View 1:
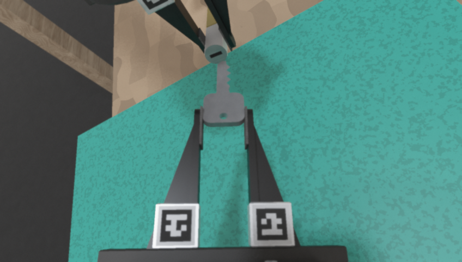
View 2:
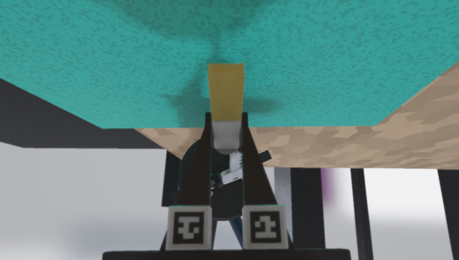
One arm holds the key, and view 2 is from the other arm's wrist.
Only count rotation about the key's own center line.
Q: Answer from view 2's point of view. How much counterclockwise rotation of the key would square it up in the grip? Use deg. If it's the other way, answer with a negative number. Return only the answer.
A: 3
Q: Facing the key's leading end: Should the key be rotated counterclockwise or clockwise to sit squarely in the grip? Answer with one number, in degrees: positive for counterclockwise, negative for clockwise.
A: 3
